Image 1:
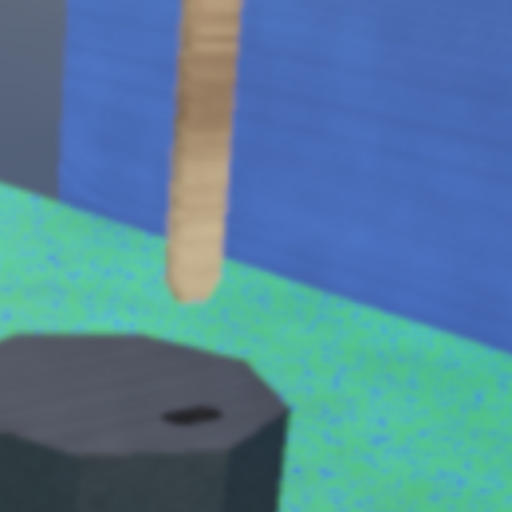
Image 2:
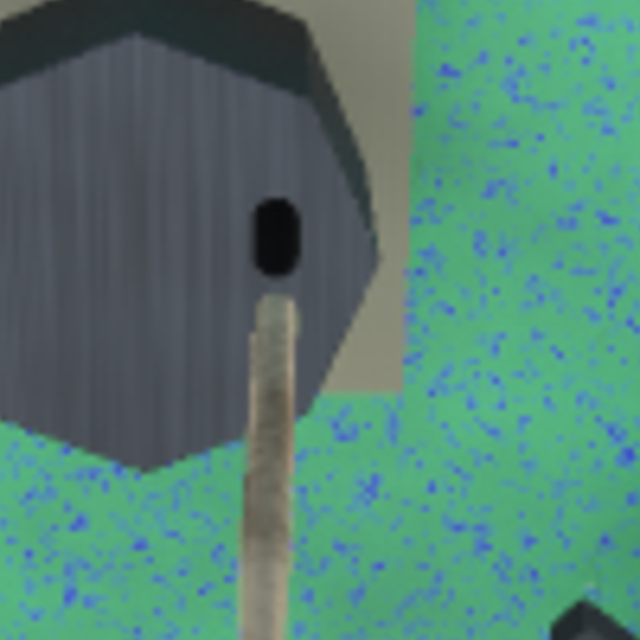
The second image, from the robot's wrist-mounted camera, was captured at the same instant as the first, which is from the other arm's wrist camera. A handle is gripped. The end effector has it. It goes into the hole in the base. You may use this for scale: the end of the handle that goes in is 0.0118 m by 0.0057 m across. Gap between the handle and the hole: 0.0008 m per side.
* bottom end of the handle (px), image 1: (191, 299)
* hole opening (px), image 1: (192, 415)
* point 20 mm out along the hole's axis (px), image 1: (201, 318)
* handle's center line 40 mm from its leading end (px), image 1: (206, 80)
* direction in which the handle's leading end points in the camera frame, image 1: [-0.08, 0.92, 0.37]
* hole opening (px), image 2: (275, 237)
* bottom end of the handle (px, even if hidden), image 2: (276, 320)
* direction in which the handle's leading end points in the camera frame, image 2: [0.03, -0.38, 0.92]
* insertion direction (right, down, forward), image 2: [0.00, -0.38, 0.92]
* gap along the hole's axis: 24.2 mm
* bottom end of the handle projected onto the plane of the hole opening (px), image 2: (274, 255)
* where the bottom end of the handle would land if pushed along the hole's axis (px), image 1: (180, 417)

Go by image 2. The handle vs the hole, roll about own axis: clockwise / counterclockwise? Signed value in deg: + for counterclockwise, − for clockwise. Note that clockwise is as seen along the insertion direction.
-1.4

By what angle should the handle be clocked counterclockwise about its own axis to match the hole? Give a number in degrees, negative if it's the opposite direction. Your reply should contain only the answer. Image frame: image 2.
1.4

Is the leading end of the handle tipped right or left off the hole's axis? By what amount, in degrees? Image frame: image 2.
right, 1.6°
